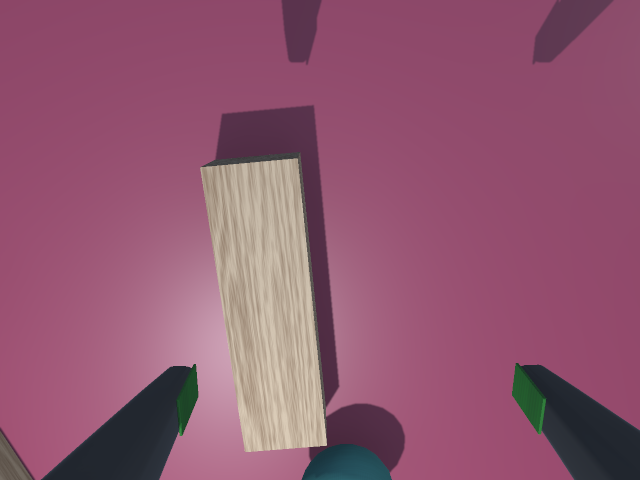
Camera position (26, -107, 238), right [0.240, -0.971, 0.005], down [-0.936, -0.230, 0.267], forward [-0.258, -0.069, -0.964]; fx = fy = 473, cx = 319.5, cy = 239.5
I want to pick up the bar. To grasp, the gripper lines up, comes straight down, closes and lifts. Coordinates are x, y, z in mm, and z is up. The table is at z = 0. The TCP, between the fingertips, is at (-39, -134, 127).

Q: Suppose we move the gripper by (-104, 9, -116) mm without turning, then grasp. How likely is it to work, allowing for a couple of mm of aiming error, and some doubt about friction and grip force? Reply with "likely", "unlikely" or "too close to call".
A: likely

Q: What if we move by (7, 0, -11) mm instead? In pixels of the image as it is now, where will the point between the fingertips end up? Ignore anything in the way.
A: (359, 336)

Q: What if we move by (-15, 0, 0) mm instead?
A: (341, 427)
